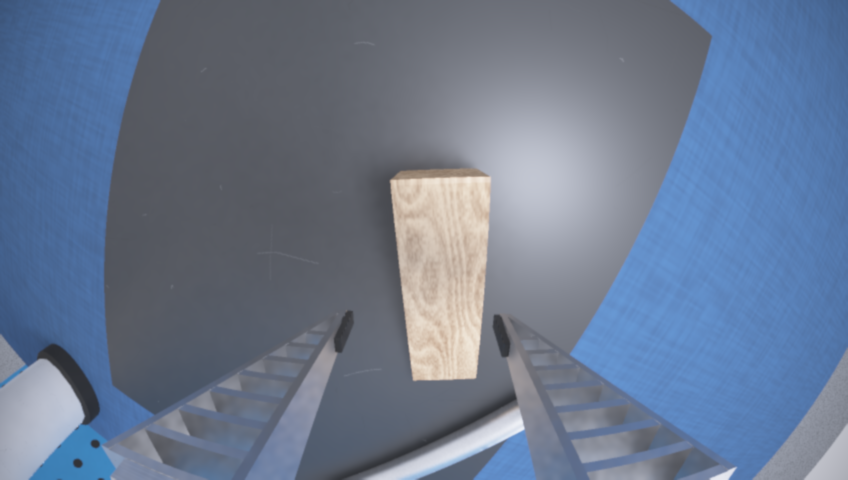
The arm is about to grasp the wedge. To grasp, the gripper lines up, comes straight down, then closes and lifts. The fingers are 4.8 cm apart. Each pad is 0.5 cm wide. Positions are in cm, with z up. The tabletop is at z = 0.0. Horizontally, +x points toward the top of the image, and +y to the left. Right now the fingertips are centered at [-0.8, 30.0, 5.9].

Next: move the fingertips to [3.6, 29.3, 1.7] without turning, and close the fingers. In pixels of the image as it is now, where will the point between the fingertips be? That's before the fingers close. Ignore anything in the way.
[443, 177]

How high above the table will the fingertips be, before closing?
1.7 cm

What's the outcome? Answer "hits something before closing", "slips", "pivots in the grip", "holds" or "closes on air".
holds
